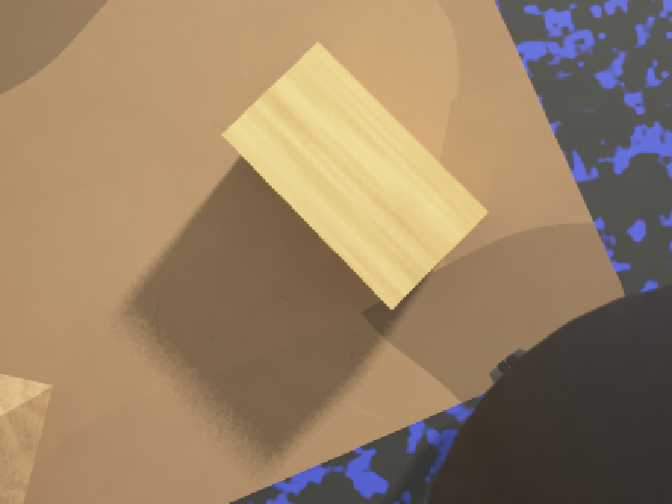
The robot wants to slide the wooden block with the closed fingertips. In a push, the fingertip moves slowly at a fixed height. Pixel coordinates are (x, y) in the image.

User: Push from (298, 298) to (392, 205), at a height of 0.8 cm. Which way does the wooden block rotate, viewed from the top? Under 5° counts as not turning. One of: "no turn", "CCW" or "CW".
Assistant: CCW
